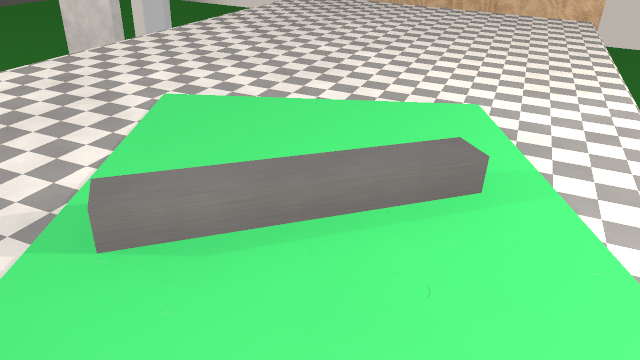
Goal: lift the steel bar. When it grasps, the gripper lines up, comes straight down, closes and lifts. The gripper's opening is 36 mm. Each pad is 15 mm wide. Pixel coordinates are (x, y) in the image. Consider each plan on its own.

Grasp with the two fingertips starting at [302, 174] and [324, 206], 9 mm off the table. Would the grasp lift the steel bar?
Yes

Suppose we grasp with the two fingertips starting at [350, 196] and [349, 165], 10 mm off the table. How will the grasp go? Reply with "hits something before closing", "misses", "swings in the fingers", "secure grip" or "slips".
hits something before closing

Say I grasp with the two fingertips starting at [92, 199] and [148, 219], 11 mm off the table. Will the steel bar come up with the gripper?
No

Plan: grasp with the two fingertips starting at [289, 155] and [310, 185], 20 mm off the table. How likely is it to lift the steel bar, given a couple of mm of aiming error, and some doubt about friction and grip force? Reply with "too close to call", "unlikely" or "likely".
too close to call

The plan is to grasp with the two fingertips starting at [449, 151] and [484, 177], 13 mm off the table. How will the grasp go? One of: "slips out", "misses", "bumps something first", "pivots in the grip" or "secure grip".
pivots in the grip
